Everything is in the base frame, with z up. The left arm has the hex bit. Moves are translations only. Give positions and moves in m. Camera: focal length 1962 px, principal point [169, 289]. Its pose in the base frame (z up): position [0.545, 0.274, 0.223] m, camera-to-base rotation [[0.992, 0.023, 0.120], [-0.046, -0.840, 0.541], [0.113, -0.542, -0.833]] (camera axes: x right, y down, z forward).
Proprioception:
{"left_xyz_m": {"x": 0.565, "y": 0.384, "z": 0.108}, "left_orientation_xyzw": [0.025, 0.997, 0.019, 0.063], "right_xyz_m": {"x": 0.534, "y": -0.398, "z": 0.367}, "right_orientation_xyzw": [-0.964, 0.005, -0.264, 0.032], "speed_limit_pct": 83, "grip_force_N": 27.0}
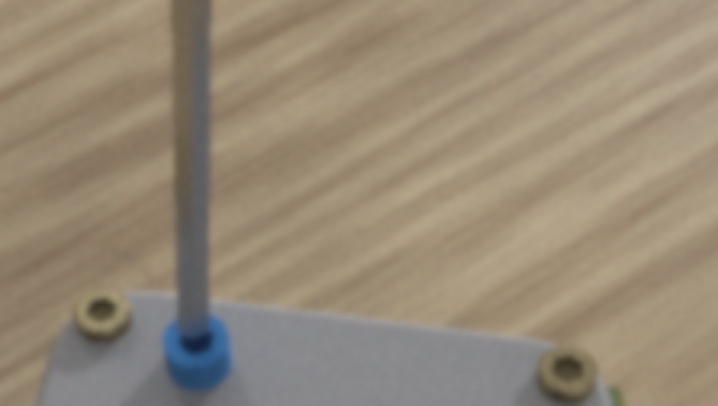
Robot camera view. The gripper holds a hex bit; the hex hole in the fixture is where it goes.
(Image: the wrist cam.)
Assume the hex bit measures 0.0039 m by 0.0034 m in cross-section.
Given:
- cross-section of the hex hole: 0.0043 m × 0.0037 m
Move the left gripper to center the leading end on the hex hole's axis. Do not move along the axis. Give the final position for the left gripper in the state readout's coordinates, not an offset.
{"x": 0.565, "y": 0.383, "z": 0.108}

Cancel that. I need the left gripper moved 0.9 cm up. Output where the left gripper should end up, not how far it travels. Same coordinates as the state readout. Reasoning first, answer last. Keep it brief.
Now at {"x": 0.565, "y": 0.384, "z": 0.108}
Move by {"x": 0.000, "y": 0.000, "z": 0.009}
x: 0.565 + 0.000 = 0.565
y: 0.384 + 0.000 = 0.384
z: 0.108 + 0.009 = 0.117
=> {"x": 0.565, "y": 0.384, "z": 0.117}
